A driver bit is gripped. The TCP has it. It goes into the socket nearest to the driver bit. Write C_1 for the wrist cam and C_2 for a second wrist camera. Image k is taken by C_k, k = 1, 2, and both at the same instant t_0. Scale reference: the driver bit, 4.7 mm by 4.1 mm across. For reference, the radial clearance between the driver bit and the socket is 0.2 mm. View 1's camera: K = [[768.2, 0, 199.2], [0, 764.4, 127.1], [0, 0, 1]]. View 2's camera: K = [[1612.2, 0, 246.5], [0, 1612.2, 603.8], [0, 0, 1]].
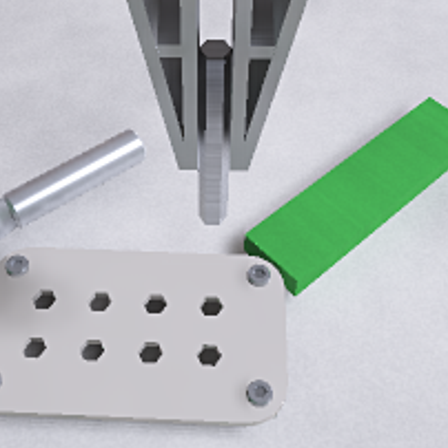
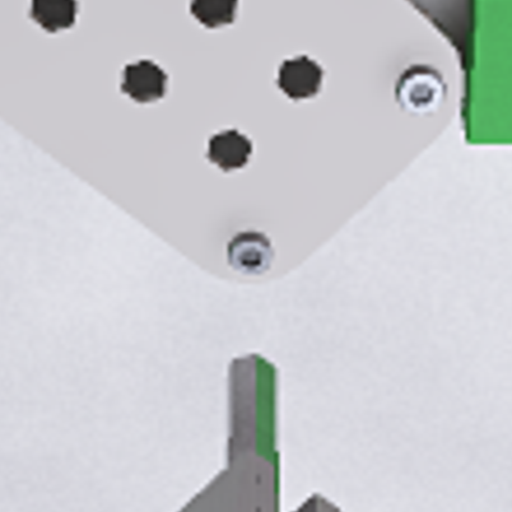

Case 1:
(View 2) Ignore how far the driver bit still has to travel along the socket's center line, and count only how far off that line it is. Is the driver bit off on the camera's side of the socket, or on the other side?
the camera's side
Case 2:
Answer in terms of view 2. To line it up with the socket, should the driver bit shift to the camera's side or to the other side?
the other side
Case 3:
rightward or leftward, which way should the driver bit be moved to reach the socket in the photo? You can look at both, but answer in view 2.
leftward
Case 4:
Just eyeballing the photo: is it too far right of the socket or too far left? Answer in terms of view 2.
It's too far right.
